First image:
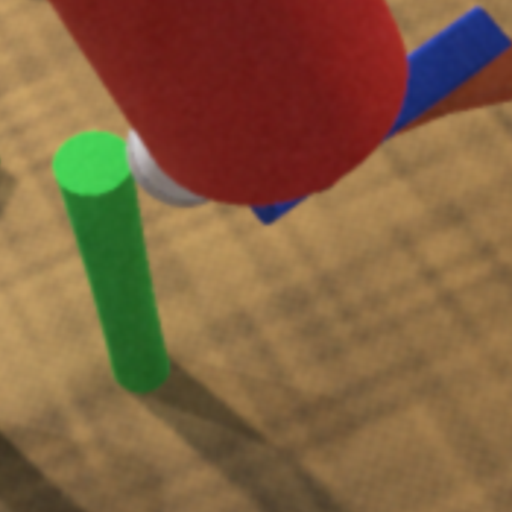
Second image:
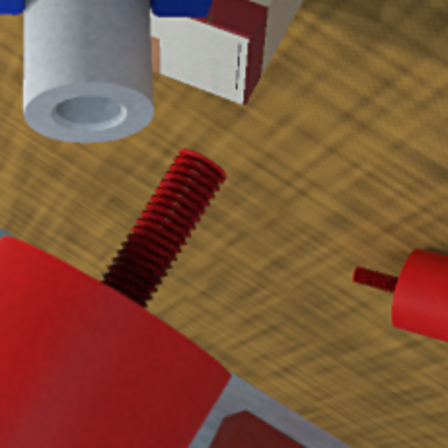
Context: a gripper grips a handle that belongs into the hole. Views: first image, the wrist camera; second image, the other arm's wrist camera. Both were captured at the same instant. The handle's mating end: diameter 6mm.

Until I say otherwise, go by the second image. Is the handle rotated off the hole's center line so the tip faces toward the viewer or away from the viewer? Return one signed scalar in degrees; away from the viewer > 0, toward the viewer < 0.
-10
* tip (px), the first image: (316, 170)
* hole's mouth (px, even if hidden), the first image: (223, 104)
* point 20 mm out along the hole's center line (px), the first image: (267, 54)
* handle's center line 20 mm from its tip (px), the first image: (261, 73)
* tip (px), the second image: (203, 162)
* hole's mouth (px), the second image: (88, 114)
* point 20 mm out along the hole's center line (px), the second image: (91, 290)
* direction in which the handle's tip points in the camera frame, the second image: [0.53, -0.84, 0.11]
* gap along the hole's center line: 6.3 mm
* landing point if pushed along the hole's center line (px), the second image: (200, 109)
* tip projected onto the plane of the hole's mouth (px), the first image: (300, 182)
